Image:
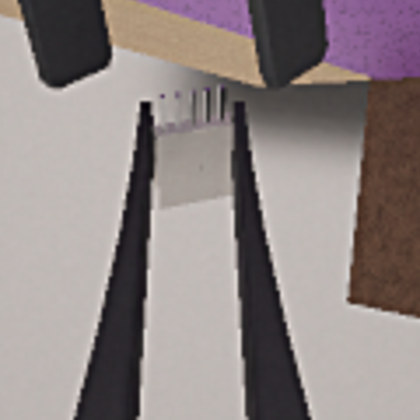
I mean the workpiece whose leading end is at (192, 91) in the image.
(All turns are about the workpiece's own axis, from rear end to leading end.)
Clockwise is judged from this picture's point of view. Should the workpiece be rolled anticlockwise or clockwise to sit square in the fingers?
Clockwise
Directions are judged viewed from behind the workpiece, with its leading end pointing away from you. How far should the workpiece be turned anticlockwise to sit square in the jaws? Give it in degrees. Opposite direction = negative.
+14
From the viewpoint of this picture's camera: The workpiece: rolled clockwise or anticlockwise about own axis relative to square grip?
Anticlockwise
